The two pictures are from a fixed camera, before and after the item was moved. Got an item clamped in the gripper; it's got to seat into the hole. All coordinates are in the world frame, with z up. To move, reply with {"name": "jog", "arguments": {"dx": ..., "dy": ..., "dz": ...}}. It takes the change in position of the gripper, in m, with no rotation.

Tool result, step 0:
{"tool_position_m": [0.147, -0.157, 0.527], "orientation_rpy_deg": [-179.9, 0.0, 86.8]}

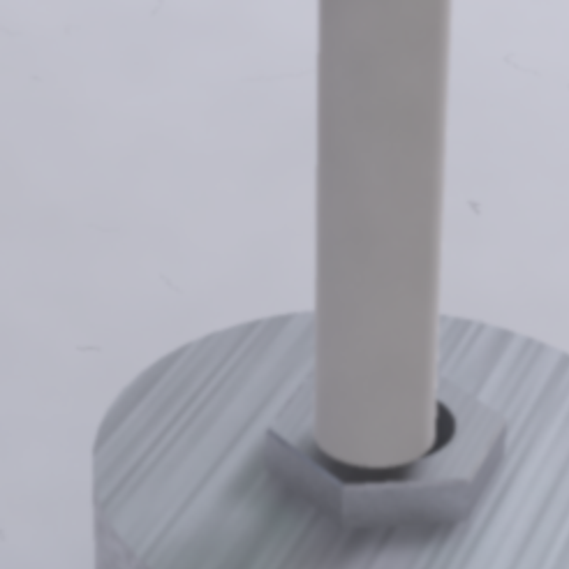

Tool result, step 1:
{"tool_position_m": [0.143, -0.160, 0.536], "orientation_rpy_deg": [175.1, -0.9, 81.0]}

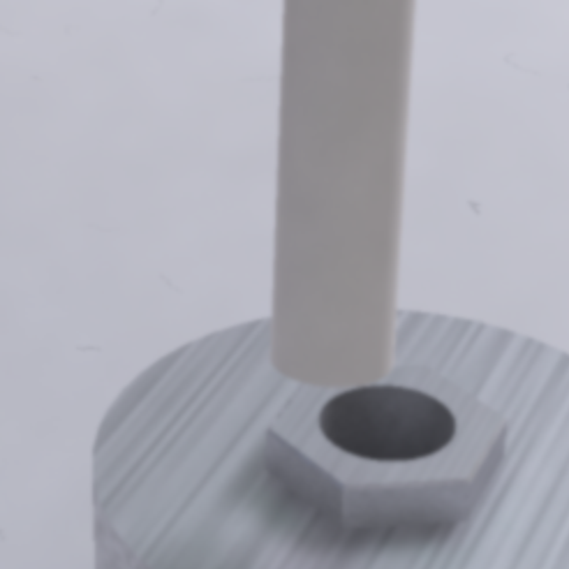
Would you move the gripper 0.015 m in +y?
{"name": "jog", "arguments": {"dx": 0.000, "dy": 0.015, "dz": 0.000}}
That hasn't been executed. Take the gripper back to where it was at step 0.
{"name": "jog", "arguments": {"dx": 0.004, "dy": 0.003, "dz": -0.009}}
